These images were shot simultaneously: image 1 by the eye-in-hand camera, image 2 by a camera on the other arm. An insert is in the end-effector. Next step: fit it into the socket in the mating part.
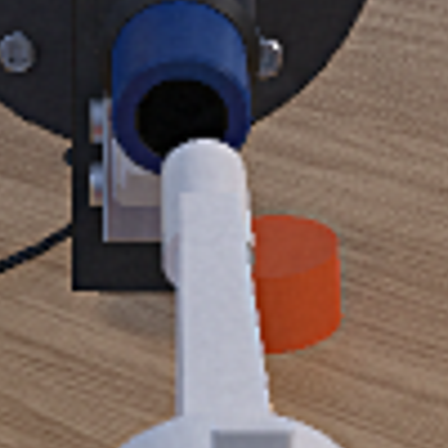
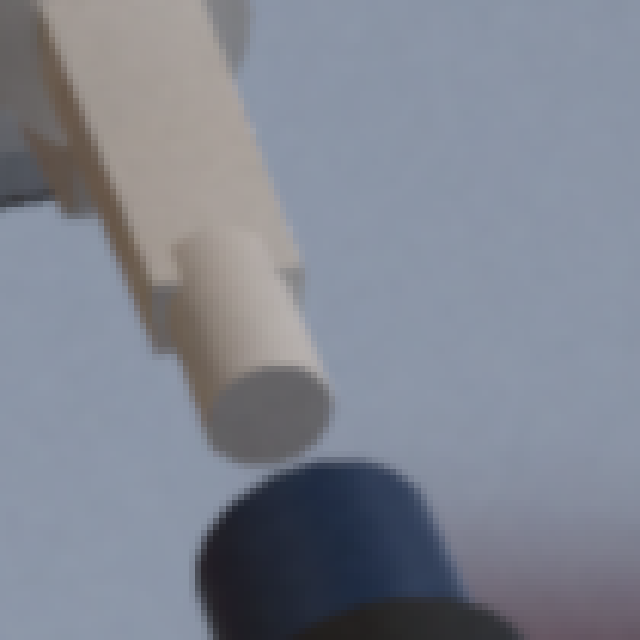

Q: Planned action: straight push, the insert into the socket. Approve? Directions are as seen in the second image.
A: Not yet. Move the insert 1.4 mm away from the camera. Then guide it straight in.
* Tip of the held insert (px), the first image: (203, 174)
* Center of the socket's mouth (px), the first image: (181, 120)
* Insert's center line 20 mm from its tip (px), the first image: (213, 322)
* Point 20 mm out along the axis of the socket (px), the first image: (188, 252)
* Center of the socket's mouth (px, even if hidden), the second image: (313, 552)
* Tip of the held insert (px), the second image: (270, 417)
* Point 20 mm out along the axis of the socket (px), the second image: (220, 313)
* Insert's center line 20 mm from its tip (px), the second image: (186, 203)
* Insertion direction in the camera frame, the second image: [0.24, 0.69, -0.68]
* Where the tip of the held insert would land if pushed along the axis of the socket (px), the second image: (314, 528)
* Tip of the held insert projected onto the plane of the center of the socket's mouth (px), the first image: (199, 120)
